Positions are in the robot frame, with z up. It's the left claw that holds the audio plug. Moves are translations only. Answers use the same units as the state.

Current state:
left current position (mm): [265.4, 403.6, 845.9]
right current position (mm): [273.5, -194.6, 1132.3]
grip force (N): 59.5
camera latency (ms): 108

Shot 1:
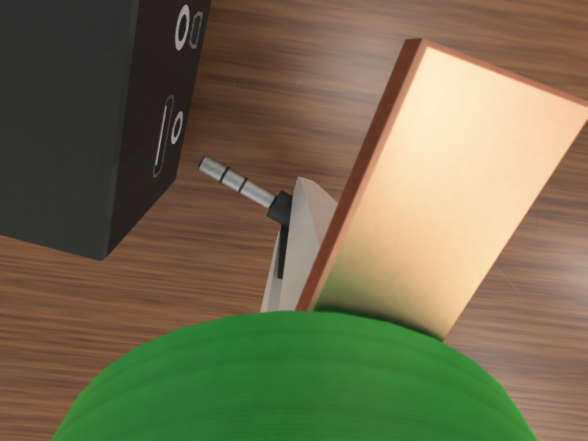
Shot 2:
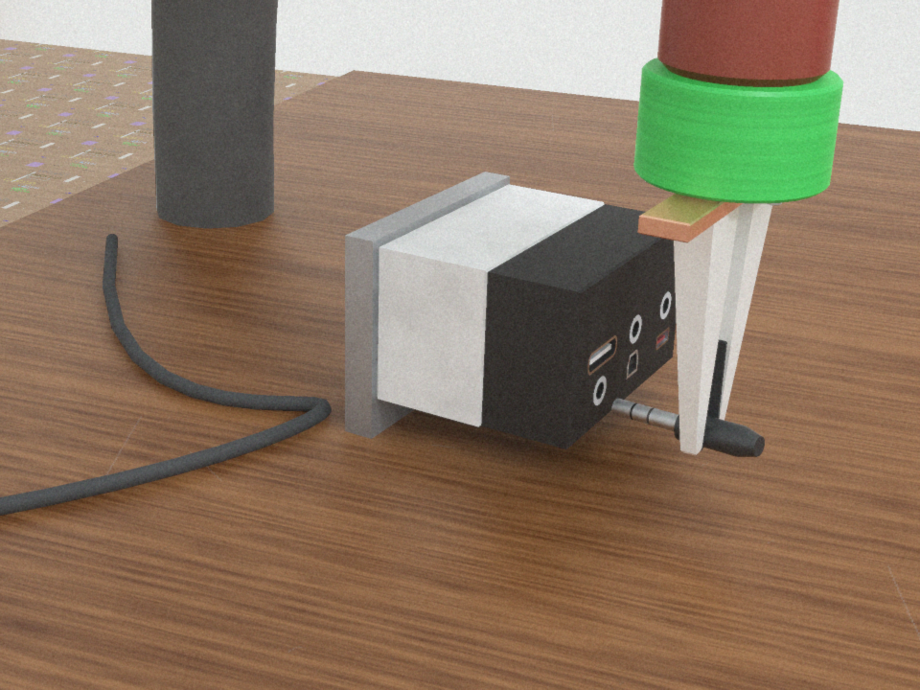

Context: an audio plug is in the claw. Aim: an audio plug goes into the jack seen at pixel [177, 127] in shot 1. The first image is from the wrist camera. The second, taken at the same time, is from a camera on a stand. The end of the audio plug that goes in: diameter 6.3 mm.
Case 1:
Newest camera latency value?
108 ms
